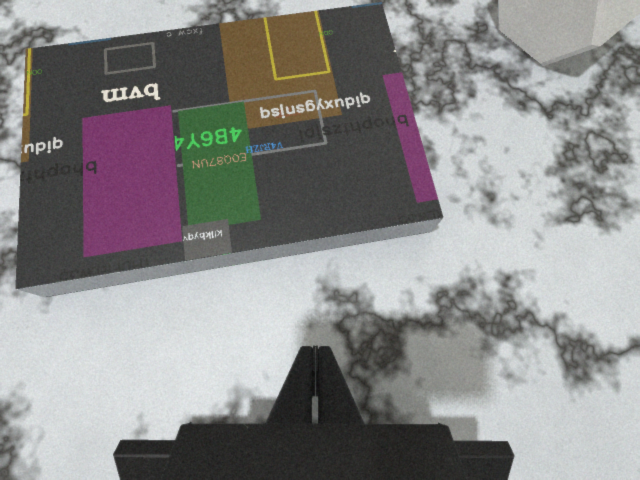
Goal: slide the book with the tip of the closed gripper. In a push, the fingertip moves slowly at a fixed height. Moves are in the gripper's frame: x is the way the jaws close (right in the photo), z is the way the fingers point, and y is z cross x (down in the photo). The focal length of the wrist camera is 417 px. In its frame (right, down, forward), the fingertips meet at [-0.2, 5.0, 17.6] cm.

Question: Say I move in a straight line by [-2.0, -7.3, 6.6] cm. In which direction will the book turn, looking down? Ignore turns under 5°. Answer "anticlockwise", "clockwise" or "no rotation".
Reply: anticlockwise

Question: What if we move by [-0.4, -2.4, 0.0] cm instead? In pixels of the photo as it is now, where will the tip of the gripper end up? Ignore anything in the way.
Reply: [305, 310]

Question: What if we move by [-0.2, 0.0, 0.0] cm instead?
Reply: [309, 357]

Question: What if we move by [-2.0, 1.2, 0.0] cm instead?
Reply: [269, 379]

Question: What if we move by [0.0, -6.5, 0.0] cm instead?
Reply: [316, 213]
